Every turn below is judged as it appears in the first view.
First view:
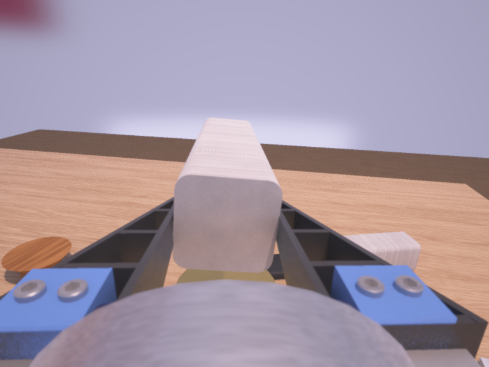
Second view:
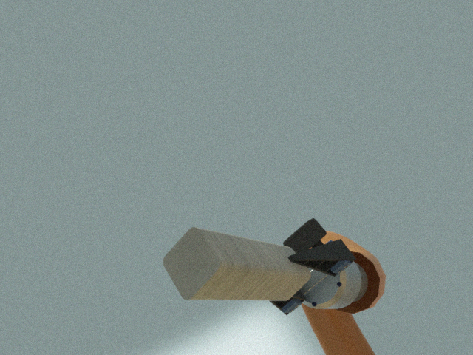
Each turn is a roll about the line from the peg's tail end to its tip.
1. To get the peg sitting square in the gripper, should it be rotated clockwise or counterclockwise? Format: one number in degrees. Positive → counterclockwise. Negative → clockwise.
+4
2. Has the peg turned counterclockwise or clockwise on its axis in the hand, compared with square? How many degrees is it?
clockwise, 4°
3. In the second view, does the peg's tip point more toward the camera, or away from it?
toward
